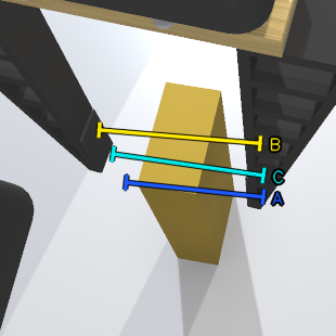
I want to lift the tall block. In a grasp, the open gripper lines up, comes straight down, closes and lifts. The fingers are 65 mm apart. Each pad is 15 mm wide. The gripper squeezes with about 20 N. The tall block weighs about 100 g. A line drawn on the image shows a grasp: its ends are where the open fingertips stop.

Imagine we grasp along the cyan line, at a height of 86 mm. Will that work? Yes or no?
Yes
